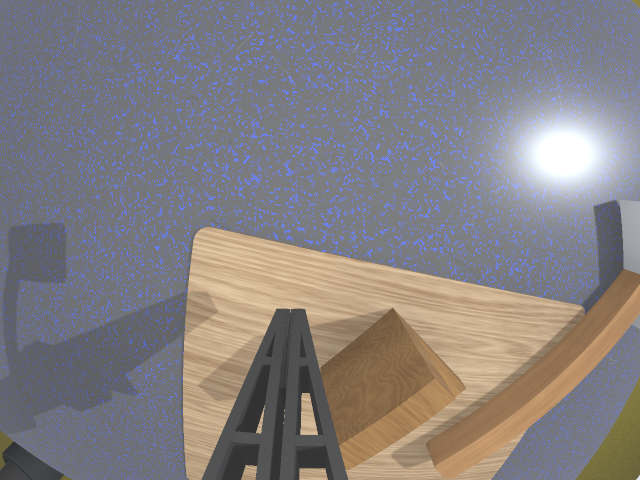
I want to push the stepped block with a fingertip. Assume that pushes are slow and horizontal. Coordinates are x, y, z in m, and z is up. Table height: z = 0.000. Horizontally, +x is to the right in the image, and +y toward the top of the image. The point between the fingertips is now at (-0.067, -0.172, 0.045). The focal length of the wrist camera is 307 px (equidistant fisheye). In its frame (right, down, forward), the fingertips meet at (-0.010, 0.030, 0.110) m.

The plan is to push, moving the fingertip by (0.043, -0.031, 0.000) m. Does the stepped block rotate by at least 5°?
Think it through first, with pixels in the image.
The push goes from (291, 321) to (397, 385).
In the image, it goes mostly right.
The center of mass is at (388, 384). Projected to the push's height, it's at (397, 413).
The push's line passes above the center of mass.
Pushing right, above the center of mass, turns it clockwise.
Answer: Yes

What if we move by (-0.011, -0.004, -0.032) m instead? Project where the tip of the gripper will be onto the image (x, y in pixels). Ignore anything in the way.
(273, 300)

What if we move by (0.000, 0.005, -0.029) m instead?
(296, 283)

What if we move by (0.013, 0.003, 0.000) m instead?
(327, 314)

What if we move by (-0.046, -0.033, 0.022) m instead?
(171, 414)

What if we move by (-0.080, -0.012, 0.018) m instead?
(93, 351)

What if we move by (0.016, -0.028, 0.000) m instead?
(334, 383)

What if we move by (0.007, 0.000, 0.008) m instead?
(310, 330)
